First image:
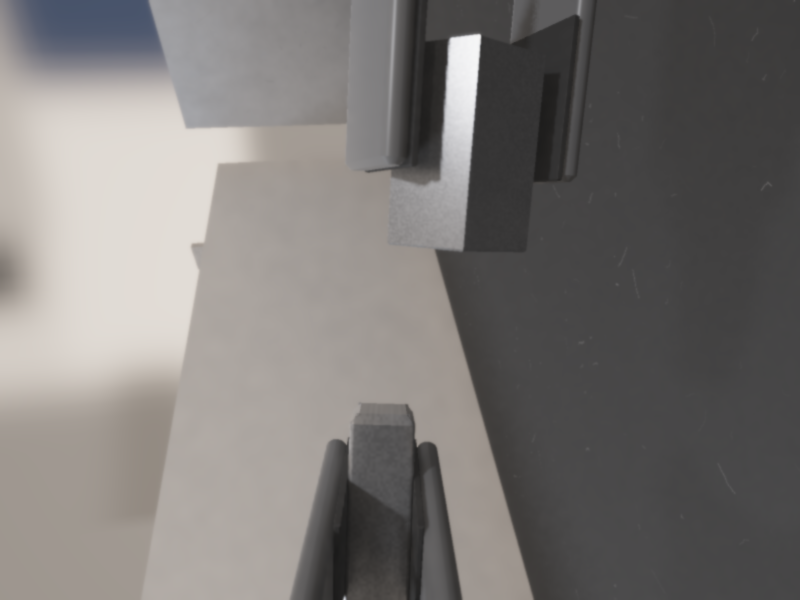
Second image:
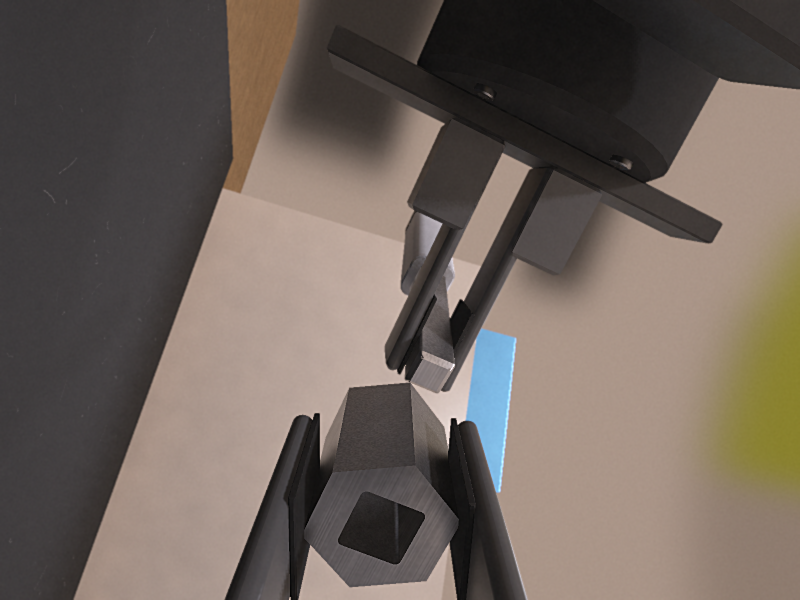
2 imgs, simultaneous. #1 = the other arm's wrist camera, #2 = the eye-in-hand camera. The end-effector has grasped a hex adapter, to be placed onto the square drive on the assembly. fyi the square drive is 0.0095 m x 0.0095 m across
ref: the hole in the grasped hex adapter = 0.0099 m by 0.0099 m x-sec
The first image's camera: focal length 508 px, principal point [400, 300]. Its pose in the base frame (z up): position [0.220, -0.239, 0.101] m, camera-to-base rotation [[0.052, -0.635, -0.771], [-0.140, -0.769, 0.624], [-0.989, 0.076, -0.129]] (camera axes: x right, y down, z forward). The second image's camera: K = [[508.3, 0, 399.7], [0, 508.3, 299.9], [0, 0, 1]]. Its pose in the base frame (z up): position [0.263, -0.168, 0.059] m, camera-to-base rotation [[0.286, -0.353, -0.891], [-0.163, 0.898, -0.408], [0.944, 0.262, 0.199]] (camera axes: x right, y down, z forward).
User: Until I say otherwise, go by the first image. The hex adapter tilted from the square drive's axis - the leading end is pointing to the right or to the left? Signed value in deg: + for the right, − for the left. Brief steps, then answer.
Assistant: Leading end at [452, 246]
20 mm back along its center line: [462, 109]
If it were straight, that would be at [456, 114]
The difference has a component of 4.0 px to the right
At about 6.71 px/mm, that's 4.0 / 6.71 = 0.6 mm
Its back end leans asin(0.6 / 20) = 2° that way, so its leading end points to the left
Answer: -2
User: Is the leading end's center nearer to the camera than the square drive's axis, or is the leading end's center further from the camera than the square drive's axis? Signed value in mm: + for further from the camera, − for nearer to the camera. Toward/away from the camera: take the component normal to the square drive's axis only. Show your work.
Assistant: The first image: leading end at [452, 246], square drive at [383, 408]
The second image: leading end at [385, 431], square drive at [429, 375]
Let g be the gap along the axis, d the offset away from the first image's camera, and s the offset to the right in the first image
s ≈ 9.6 mm
In the first image it looks 24.6 mm out along the axis: 0.97 g + 0.22 d - 0.01 s = 24.6
In the second image it looks 10.5 mm out along the axis: 0.55 g + 0.72 d - 0.43 s = 10.5
Solving: g = 25.2 mm, d = 1.1 mm
Answer: 1.1
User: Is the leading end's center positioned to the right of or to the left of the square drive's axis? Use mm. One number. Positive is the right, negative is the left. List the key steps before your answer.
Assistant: Leading end at [452, 246], square drive at [383, 408]
Gap along the axis ≈ 25.1 mm
Pushed straight on, it lands at [446, 409]
Its miss has a component of 62.8 px to the right
Scale that way ≈ 6.53 px/mm
Offset = 62.8 / 6.53 = 9.6 mm
Answer: 9.6
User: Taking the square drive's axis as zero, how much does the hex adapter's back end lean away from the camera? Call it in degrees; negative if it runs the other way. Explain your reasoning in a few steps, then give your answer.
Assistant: If it were straight, the hex adapter would be seen about 95° from end-on
It's seen about 87° from end-on
Its back end leans 95 - 87 = 8° nearer to the camera, so its leading end points further from the camera
Answer: -8
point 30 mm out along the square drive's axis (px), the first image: [390, 211]
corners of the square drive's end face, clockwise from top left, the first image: [358, 402], [408, 403], [410, 415], [355, 413]
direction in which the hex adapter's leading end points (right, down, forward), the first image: [-0.06, 0.98, 0.17]
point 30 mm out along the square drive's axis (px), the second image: [431, 464]
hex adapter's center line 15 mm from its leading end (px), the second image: [383, 479]
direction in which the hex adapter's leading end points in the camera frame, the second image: [-0.01, -0.28, 0.96]
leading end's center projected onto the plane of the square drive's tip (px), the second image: [392, 362]
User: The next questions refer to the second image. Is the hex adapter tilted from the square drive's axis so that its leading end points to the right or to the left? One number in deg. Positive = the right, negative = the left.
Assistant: -2
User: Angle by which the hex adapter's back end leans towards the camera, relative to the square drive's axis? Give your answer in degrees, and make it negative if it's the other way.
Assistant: 9
